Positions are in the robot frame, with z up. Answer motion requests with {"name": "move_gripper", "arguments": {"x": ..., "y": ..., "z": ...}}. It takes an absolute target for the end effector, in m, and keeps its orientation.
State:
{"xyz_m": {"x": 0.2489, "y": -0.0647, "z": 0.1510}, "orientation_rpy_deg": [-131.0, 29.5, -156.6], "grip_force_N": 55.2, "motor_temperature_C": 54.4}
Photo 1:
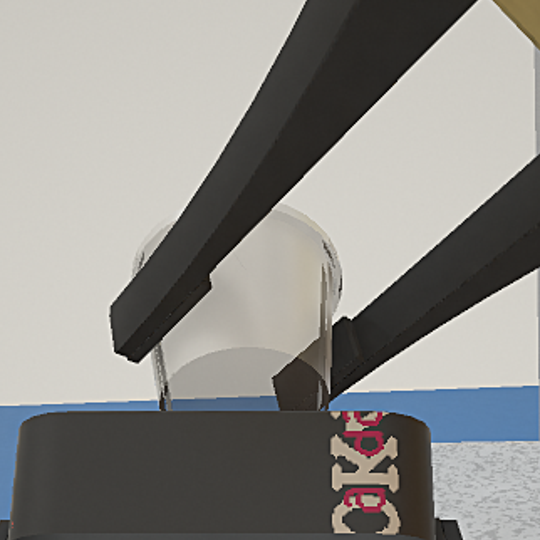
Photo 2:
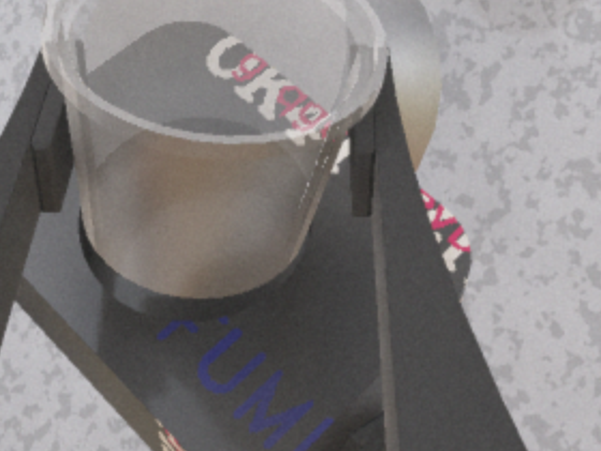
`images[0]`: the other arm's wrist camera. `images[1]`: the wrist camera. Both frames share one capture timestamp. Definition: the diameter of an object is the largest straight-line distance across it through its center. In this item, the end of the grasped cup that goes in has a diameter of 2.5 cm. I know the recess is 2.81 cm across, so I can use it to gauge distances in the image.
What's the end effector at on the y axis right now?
-0.0647
